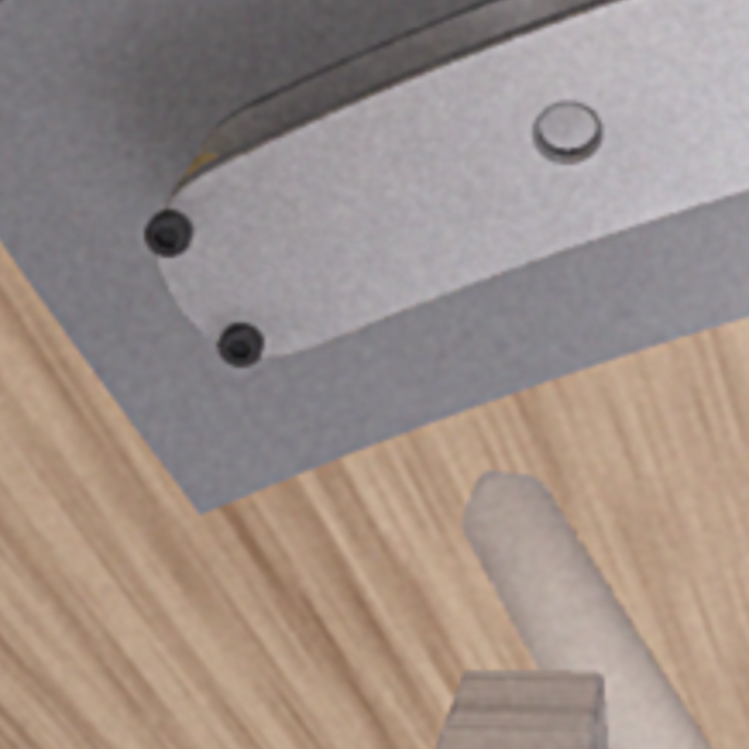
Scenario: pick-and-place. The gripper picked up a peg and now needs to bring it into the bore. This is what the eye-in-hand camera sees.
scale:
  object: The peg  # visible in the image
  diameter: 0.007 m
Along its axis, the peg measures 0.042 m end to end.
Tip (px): (489, 482)
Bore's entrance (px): (567, 133)
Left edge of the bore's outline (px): (538, 131)
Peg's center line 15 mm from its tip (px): (560, 604)
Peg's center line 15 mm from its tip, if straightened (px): (477, 617)
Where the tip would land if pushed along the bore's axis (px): (533, 105)

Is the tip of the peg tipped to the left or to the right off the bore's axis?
Left

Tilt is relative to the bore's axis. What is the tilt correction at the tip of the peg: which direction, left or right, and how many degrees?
Right, 22°

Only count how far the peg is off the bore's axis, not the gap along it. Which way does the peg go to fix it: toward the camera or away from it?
Away from the camera, 4 mm.

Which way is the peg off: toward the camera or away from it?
Toward the camera, 4 mm.
